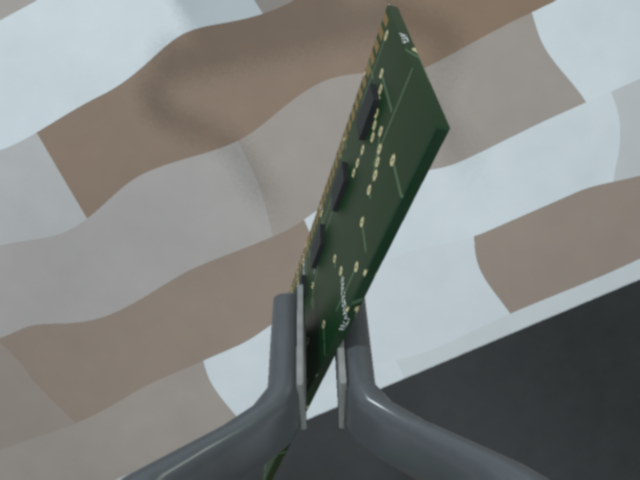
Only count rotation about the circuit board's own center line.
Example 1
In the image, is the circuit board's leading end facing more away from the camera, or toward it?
Away
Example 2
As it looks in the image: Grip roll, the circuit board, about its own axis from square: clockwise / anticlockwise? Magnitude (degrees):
Clockwise, 16 deg
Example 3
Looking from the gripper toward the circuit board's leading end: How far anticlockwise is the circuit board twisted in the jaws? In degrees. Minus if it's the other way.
-16
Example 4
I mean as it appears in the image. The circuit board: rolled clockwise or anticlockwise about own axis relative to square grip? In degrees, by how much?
Clockwise, 16 deg
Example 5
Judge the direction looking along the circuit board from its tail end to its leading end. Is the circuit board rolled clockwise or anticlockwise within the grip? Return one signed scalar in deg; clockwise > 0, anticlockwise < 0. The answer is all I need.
16
